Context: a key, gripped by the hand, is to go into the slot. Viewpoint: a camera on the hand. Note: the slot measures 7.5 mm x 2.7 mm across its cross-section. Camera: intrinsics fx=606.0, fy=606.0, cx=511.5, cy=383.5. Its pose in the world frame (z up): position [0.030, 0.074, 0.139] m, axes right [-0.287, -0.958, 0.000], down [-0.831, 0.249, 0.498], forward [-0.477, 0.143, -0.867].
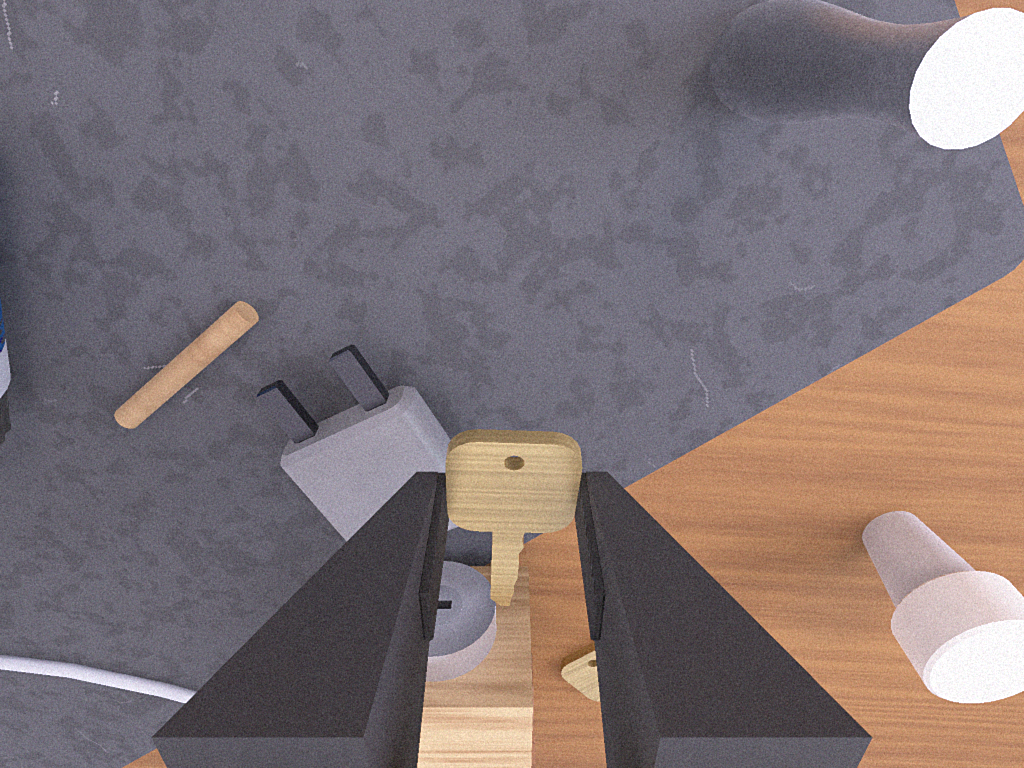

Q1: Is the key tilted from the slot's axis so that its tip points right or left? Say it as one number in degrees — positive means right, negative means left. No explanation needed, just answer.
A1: -1

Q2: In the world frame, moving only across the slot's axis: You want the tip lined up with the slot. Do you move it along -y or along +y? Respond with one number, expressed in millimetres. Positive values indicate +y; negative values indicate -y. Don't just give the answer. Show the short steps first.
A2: Move right ≈ -17.2 mm, along [-0.29, -0.95, -0.10]
Move farther from the camera ≈ 9.2 mm, along [0.03, 0.10, -0.99]
y: -17.2 × -0.95 + 9.2 × 0.1 = 17.3 mm
Final answer: 17.3

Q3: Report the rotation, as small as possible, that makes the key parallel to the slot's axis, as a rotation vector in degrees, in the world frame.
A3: [3, 8, 2]

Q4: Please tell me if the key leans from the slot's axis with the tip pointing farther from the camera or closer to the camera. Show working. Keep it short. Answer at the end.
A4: Tip at (505, 601)
50 mm back along its center line: (514, 457)
If it were straight, that would be at (503, 432)
The difference has a component of 23.4 px closer to the camera
At about 2.97 px/mm, that's 23.4 / 2.97 = 7.9 mm
Its tail end leans asin(7.9 / 50) = 9° that way, so its tip points farther from the camera
Final answer: farther

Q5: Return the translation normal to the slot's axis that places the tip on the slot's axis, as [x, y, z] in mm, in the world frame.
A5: [5.2, 17.3, -7.4]

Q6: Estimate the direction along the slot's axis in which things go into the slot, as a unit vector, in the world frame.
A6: [-0.96, 0.29, 0.00]

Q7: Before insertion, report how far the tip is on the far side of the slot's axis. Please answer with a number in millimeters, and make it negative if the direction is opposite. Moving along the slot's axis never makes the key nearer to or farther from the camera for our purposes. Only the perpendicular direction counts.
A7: -9.2

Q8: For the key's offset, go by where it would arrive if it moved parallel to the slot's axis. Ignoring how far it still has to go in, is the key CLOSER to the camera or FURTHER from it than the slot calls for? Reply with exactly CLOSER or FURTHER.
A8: CLOSER

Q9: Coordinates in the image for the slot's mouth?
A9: (437, 604)

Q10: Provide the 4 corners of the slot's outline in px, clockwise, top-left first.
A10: (423, 600), (452, 600), (451, 609), (422, 609)

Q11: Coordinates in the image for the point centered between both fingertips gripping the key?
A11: (511, 493)

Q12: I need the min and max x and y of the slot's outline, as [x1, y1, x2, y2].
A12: [422, 600, 452, 609]

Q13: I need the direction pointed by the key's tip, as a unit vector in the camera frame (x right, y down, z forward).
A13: [-0.04, 0.78, 0.63]

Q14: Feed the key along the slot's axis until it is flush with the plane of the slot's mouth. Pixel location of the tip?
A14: (505, 628)

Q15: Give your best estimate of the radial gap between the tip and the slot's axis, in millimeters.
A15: 19.5
